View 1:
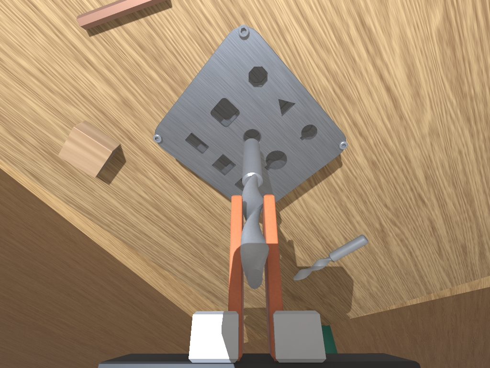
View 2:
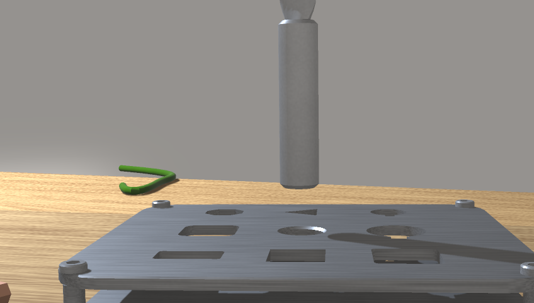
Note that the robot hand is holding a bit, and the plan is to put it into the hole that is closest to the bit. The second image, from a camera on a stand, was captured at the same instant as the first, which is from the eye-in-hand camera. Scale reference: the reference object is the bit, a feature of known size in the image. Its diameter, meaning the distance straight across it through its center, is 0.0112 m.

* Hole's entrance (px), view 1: [252, 138]
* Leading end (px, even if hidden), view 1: [251, 145]
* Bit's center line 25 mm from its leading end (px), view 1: [252, 162]
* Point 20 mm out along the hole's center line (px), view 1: [252, 149]
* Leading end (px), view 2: [299, 187]
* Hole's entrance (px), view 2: [301, 230]
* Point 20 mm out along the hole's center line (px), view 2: [301, 161]
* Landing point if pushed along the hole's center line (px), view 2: [300, 230]
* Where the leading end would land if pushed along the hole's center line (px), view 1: [251, 138]
